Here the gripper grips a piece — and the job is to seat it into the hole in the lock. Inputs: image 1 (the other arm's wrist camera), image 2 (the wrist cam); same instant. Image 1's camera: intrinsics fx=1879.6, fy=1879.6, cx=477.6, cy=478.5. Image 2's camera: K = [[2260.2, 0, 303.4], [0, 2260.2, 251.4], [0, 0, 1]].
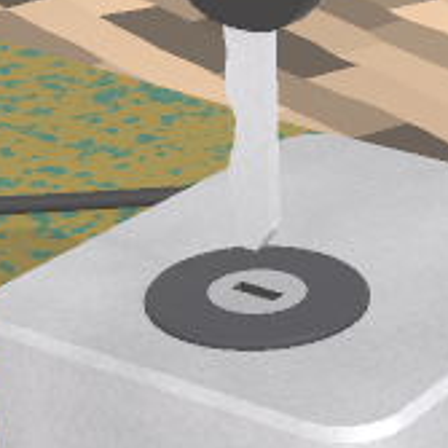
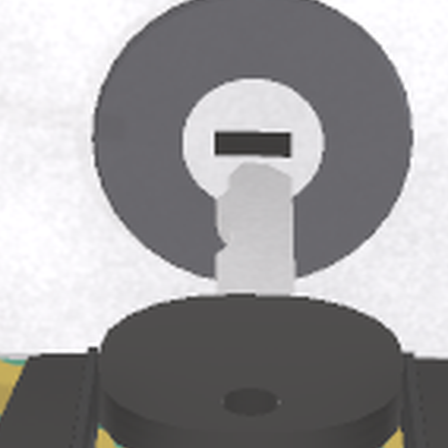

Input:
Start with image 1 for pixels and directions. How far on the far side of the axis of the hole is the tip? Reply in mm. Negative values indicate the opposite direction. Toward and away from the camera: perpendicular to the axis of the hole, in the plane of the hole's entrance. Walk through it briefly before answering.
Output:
Image 1: tip at (254, 246), hole at (257, 291)
Image 2: tip at (253, 174), hole at (252, 144)
Let g be the gap along the axis, d the offset away from image 1's camera, and s the offset to the right in image 1
s ≈ -0.1 mm
In image 1 it looks 5.6 mm out along the axis: 0.9 g + 0.44 d = 5.6
In image 2 it looks 2.6 mm out along the axis: 0.4 g - 0.73 d - 0.55 s = 2.6
Solving: g = 6.3 mm, d = -0.1 mm
Answer: -0.1
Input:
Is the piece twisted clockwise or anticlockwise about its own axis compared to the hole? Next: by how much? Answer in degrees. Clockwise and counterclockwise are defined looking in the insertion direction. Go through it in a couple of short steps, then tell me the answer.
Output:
Across its tip, its midline runs from (248, 244) to (261, 248)
Matched to the hole, that would run from (248, 244) to (261, 248)
So it's rolled about 0°
Answer: 0°
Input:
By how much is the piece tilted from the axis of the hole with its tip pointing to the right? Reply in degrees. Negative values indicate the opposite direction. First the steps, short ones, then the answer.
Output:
Tip at (254, 246)
20 mm back along its center line: (249, 90)
If it were straight, that would be at (246, 92)
The difference has a component of 3.2 px to the right
At about 8.45 px/mm, that's 3.2 / 8.45 = 0.4 mm
Its back end leans asin(0.4 / 20) = 1° that way, so its tip points to the left
Answer: -1
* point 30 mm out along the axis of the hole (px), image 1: (245, 61)
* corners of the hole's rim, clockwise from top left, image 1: (230, 288), (241, 281), (285, 294), (273, 301)
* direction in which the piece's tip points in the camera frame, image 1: [-0.03, 0.87, 0.49]
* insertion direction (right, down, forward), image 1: [-0.02, 0.85, 0.53]
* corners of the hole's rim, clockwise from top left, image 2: (214, 130), (291, 131), (291, 157), (214, 156)
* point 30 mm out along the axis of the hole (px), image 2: (254, 301)
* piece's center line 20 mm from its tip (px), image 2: (252, 270)
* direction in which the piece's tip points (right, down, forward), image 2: [-0.02, -0.41, 0.91]
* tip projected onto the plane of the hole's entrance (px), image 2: (253, 145)
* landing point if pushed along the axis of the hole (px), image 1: (257, 291)
